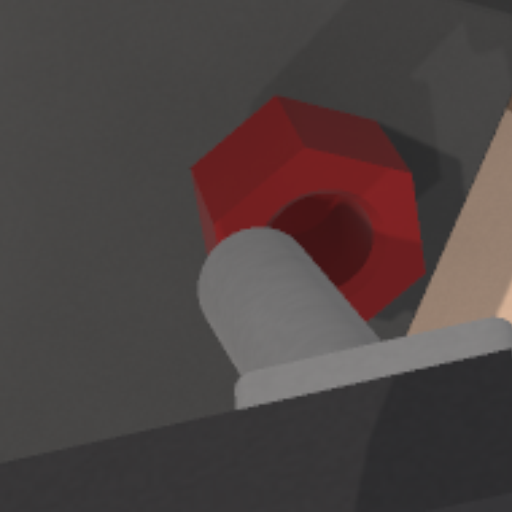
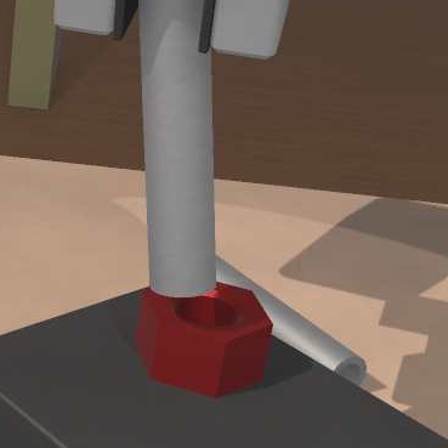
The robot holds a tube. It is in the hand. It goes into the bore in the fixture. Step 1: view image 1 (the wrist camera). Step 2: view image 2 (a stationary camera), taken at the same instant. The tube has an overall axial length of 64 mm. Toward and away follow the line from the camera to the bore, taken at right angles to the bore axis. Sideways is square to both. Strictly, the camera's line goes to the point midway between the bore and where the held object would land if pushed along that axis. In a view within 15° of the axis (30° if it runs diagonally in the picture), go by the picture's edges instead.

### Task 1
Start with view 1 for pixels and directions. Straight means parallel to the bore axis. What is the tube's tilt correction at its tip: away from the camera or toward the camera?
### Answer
The tip needs 10° toward the camera.

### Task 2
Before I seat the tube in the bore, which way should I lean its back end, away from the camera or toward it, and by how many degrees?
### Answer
Away from the camera, by 10 degrees.

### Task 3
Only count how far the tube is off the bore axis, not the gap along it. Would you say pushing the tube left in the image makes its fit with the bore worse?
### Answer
Yes

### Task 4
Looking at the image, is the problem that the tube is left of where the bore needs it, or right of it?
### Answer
It's left of it.

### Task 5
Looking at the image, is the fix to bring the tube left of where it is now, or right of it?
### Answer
The fix is to bring it right.

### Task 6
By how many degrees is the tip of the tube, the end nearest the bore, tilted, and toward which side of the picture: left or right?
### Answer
6° to the left

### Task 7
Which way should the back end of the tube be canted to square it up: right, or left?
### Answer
It should be canted left.

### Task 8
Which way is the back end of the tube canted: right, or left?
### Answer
It's canted right.

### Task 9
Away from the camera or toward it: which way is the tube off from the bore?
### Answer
toward

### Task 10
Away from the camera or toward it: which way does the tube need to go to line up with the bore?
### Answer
away
